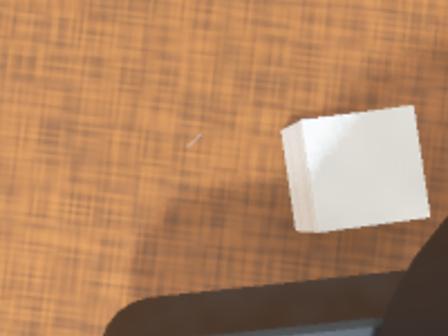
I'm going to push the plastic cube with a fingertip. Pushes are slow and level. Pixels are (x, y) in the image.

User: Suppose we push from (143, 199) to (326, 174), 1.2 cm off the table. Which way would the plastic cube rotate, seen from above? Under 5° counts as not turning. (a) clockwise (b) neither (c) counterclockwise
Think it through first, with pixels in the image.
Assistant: In the image, it goes mostly right.
The center of mass is at (351, 171).
The push's line passes through the center of mass.
Pushing right, through the center of mass, slides it with almost no turn.
Answer: b
